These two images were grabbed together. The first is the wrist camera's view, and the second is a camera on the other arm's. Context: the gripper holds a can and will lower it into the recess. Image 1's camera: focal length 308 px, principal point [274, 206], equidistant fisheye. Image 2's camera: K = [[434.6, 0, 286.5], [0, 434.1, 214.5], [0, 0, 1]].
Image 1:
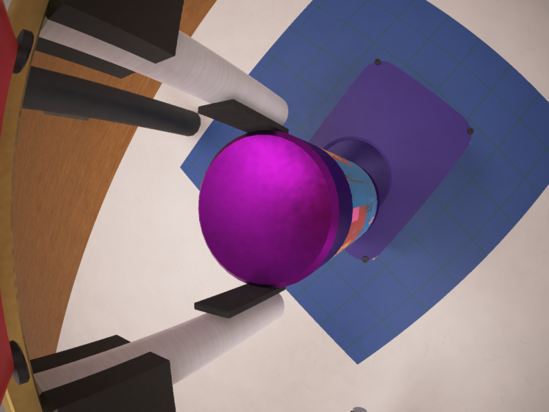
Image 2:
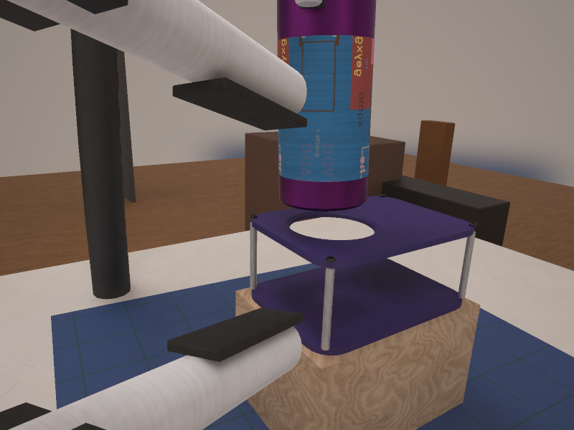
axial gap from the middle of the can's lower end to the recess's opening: 20.9 mm
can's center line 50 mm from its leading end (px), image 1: [319, 203]
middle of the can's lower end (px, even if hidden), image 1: [340, 201]
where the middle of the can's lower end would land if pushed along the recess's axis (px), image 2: [320, 231]
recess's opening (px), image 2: [331, 224]
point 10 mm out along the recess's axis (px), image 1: [348, 176]
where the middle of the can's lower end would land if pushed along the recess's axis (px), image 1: [345, 200]
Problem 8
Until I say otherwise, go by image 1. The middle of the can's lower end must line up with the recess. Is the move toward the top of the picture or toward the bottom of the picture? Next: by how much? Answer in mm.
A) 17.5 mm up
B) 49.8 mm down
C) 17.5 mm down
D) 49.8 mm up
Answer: A
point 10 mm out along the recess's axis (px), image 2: [332, 210]
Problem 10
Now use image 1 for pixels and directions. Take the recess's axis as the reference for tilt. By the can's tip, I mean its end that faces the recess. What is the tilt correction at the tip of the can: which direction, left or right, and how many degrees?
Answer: Left, 2°
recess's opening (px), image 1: [350, 177]
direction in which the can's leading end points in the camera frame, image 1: [0.44, -0.04, 0.90]
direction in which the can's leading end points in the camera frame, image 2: [0.01, 0.96, 0.28]
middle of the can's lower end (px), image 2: [322, 200]
